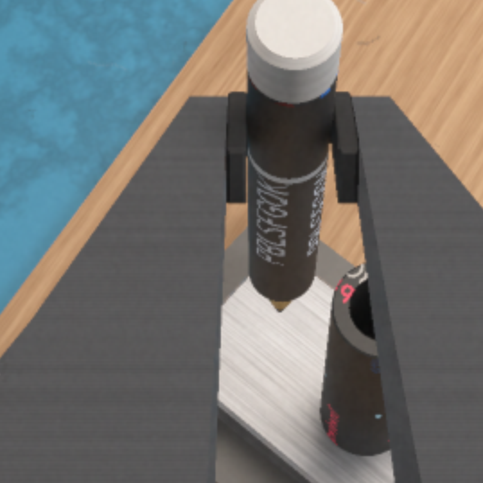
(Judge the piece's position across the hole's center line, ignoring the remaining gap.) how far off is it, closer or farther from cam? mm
closer, 6 mm

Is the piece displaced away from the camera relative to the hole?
No

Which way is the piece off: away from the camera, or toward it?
toward

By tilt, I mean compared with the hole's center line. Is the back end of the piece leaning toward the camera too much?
Yes

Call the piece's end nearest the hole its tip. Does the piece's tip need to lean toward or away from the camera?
It needs to lean toward the camera.

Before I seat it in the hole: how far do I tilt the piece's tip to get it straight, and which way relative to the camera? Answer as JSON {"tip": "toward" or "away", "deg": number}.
{"tip": "toward", "deg": 5}

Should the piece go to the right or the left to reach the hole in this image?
The right

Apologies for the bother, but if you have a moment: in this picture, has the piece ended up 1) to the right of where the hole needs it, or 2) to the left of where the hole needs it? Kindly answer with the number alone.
2

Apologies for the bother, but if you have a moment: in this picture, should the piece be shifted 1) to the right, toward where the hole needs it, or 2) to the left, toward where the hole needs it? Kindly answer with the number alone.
1
